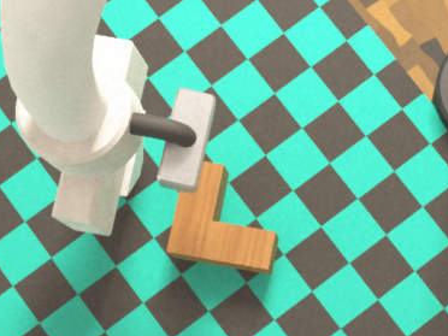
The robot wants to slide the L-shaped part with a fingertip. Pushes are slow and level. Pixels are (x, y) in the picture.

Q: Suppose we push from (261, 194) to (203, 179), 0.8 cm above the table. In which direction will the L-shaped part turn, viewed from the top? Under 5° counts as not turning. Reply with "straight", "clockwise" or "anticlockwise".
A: anticlockwise
